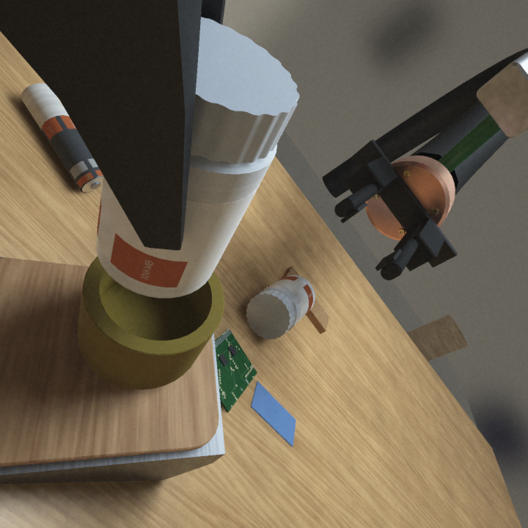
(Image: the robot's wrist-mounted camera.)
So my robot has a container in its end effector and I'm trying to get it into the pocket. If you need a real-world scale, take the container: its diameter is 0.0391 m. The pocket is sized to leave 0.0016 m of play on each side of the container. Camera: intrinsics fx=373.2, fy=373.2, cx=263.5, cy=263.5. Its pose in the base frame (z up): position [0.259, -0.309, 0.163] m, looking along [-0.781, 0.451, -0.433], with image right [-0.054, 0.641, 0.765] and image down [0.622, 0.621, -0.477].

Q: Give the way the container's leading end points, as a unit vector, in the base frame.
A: [-0.17, 0.43, -0.89]
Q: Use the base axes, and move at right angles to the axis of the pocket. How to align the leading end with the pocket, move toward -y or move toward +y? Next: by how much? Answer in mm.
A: 4 mm +y
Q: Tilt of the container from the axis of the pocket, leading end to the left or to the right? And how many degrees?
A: 0°
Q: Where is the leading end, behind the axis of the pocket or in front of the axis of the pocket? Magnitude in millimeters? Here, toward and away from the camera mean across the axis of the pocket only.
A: 0 mm
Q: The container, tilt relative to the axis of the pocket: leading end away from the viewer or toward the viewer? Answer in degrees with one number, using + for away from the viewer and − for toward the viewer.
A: 1
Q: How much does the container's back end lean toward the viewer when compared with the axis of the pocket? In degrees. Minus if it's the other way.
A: 1
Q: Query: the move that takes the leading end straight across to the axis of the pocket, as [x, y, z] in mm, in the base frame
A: [-0.6, 4.3, 2.2]
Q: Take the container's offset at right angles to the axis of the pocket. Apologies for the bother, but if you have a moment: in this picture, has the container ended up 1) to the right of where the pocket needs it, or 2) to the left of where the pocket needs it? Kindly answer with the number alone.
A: 2
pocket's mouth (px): x=159, y=290
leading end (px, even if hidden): x=158, y=251
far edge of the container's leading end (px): x=171, y=217
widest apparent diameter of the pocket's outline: 114 px
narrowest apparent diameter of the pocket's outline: 91 px
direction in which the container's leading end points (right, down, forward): [-0.40, 0.58, 0.71]
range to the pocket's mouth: 14.9 cm
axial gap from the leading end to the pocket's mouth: 22 mm
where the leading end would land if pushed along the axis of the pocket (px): x=146, y=287
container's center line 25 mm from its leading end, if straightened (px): x=176, y=198
